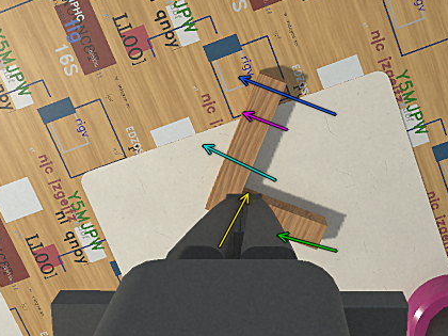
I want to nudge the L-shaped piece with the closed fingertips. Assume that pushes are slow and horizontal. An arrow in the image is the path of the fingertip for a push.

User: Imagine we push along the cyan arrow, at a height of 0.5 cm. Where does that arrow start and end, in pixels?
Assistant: From (275, 180) to (204, 145)

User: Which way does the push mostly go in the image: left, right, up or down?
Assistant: left

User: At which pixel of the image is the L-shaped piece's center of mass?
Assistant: (258, 173)

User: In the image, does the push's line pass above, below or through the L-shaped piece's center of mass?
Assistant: Through it

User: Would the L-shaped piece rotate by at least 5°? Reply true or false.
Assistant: false
